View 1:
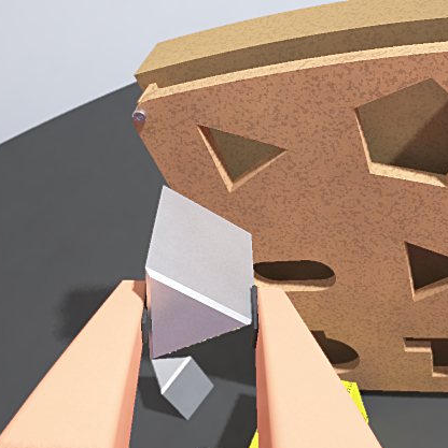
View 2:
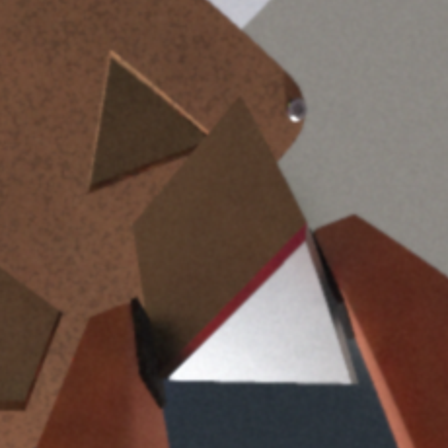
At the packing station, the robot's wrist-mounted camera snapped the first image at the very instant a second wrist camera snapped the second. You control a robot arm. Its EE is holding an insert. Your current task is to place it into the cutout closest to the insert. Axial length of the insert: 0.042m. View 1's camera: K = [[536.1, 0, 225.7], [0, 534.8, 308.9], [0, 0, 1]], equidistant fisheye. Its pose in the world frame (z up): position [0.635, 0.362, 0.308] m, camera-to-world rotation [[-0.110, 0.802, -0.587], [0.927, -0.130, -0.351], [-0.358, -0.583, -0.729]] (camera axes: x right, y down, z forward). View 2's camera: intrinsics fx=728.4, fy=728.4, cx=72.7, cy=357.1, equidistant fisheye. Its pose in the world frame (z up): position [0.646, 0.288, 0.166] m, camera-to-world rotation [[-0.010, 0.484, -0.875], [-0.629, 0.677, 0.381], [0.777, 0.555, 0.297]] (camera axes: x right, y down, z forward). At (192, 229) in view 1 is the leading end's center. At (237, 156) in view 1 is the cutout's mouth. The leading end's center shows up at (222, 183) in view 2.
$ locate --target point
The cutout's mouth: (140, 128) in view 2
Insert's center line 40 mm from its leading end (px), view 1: (184, 315)
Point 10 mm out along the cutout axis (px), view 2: (147, 132)
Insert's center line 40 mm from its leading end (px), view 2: (273, 328)
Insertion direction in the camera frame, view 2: [-0.09, -0.37, 0.92]
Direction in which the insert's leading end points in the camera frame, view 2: [-0.01, -0.68, 0.73]
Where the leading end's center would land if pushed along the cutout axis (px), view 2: (168, 155)
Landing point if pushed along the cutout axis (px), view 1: (230, 137)
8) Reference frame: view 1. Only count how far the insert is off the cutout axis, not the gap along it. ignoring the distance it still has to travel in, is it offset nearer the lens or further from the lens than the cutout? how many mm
nearer the lens, 8 mm
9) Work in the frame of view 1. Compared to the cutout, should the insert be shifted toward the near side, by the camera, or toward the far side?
Toward the far side, 8 mm.
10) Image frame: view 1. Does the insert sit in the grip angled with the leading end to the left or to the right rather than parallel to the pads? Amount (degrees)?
0 degrees
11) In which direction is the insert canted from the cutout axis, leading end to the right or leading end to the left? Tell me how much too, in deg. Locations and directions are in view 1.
Left, 9 degrees
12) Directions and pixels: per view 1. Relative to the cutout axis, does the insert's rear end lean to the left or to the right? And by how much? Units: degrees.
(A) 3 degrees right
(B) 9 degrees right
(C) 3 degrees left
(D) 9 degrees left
B
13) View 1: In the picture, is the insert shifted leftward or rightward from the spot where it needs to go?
It's shifted leftward.
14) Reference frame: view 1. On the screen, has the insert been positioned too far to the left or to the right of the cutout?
It has been positioned too far to the left.
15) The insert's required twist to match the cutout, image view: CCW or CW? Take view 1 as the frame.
CCW
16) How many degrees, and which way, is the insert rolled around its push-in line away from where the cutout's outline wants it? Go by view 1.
23° clockwise.
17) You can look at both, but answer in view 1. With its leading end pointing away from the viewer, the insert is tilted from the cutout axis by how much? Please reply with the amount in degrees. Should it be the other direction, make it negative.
+19
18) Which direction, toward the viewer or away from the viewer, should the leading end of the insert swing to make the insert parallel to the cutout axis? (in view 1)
Toward
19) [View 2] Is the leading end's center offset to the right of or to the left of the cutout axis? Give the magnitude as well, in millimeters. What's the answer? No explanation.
Right, 7 mm
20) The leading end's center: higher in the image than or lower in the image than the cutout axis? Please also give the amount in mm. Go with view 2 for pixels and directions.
Lower, 6 mm
